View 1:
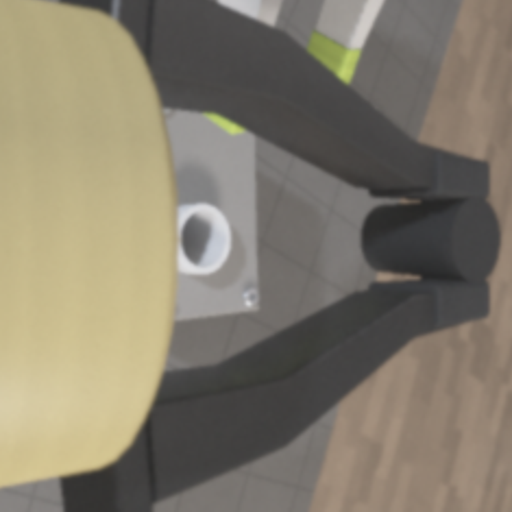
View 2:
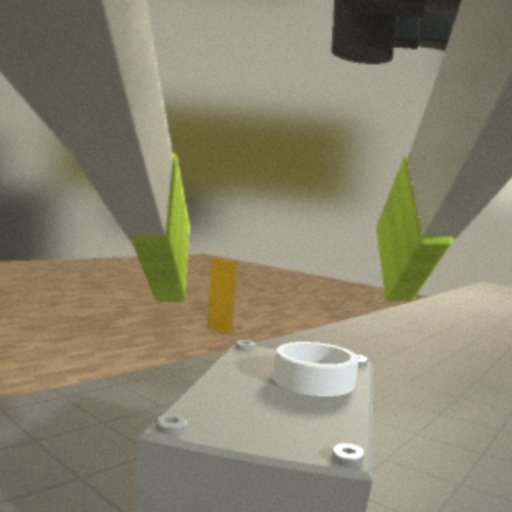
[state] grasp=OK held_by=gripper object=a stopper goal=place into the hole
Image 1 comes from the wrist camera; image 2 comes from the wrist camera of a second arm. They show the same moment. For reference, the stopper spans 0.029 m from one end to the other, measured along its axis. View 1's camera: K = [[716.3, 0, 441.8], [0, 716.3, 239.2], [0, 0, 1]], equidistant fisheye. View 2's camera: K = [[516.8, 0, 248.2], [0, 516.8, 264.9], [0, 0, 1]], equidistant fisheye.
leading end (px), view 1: (384, 238)
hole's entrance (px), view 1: (203, 238)
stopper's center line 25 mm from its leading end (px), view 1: (464, 239)
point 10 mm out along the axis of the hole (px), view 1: (221, 238)
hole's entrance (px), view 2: (317, 353)
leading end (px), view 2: (361, 54)
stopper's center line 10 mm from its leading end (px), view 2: (364, 22)
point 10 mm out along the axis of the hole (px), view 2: (321, 319)
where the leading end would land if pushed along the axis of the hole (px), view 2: (333, 355)
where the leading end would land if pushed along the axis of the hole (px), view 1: (192, 238)
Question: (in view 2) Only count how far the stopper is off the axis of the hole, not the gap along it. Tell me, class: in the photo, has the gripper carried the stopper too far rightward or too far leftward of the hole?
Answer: It has carried it too far rightward.
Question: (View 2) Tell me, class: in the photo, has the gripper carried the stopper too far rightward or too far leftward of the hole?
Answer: It has carried it too far rightward.
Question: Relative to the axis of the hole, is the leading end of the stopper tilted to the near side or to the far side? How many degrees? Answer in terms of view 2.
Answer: 0 degrees
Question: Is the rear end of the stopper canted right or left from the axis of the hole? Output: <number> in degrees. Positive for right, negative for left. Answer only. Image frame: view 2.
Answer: 2
